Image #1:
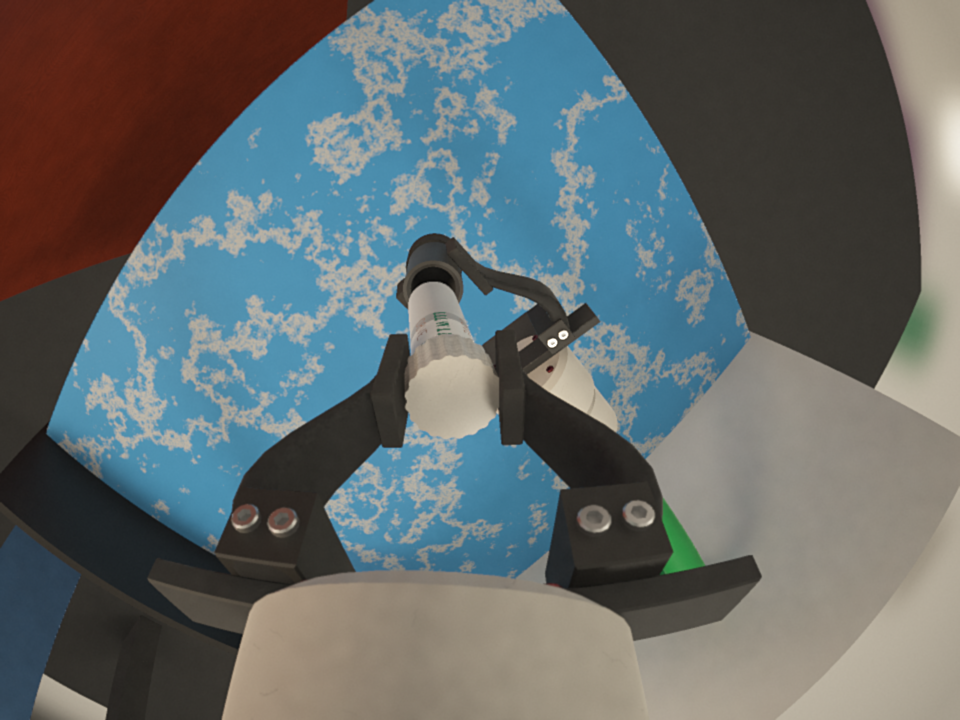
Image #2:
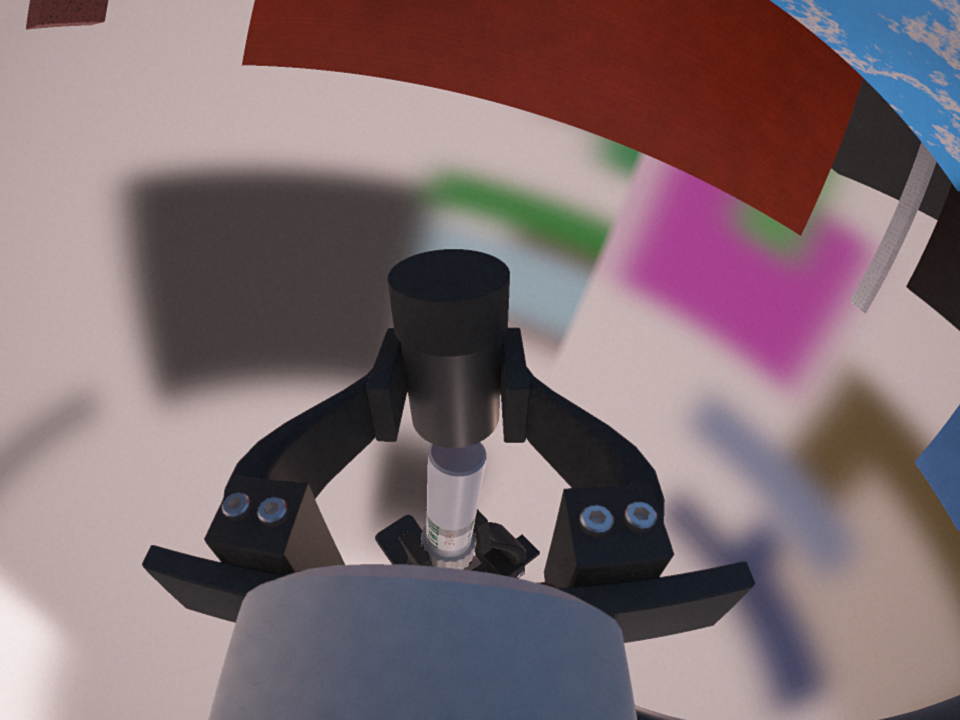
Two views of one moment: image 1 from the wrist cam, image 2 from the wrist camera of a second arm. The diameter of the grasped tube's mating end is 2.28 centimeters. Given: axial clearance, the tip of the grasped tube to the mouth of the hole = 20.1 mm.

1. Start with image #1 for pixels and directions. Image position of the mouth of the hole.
(433, 289)

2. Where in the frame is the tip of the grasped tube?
(432, 304)

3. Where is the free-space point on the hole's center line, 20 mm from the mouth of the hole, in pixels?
(432, 304)

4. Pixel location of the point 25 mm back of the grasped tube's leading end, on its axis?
(437, 324)

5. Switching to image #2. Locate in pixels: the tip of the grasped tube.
(457, 451)

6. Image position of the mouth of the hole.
(455, 414)

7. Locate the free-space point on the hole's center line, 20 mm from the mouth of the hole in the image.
(457, 451)

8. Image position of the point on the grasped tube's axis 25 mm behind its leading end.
(453, 489)

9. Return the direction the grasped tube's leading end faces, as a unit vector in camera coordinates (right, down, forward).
[0.11, -0.80, -0.59]

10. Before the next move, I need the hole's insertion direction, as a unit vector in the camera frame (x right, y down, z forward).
[0.00, -0.80, -0.61]

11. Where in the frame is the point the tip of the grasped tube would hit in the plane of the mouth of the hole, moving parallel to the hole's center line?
(455, 414)

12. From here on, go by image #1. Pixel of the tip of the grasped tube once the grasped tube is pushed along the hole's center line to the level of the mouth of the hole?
(433, 289)

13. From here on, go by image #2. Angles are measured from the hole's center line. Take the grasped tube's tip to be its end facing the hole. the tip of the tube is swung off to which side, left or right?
right

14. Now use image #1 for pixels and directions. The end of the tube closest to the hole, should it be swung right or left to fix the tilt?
It should be swung right.

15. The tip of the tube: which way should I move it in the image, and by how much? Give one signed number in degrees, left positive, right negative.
-5°

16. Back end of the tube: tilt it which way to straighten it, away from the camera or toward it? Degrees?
Away from the camera, 4°
